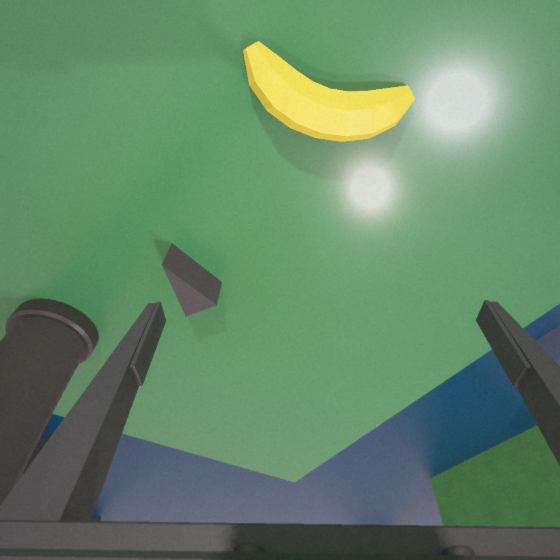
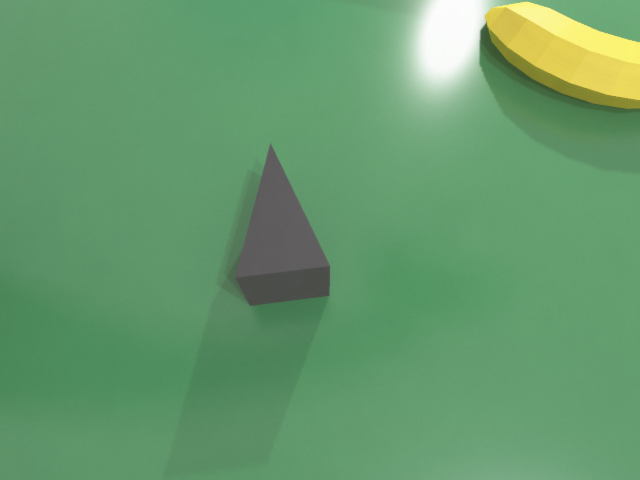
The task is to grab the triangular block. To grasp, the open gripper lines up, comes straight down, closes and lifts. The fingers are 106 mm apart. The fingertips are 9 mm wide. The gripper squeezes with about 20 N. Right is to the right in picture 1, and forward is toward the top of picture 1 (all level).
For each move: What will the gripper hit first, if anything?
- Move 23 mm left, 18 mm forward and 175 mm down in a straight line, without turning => The banana
